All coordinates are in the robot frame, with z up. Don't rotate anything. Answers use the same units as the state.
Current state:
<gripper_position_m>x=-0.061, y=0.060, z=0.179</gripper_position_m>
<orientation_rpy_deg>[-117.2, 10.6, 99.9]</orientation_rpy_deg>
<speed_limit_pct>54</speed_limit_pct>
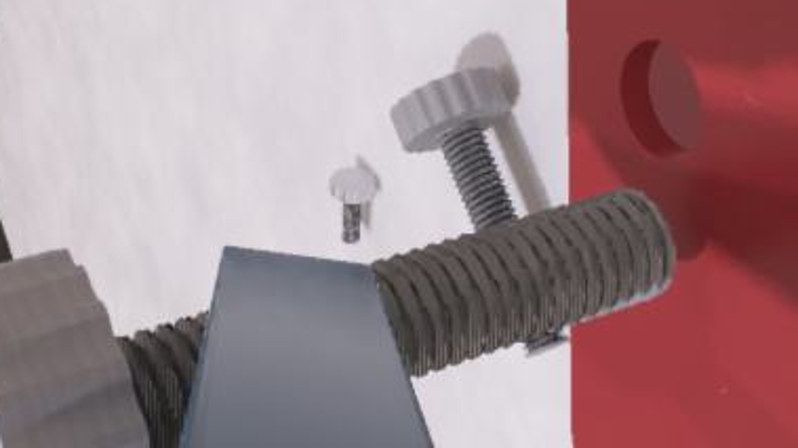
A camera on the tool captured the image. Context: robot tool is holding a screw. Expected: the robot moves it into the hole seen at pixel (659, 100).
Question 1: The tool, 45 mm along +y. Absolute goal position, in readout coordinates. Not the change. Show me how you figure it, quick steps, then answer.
Now at x=-0.061, y=0.060, z=0.179
Move by x=0.000, y=0.045, z=0.000
x: -0.061 + 0.000 = -0.061
y: 0.060 + 0.045 = 0.105
z: 0.179 + 0.000 = 0.179
Answer: x=-0.061, y=0.105, z=0.179
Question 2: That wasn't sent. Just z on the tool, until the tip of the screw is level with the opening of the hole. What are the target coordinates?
x=-0.061, y=0.060, z=0.172
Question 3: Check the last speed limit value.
54%
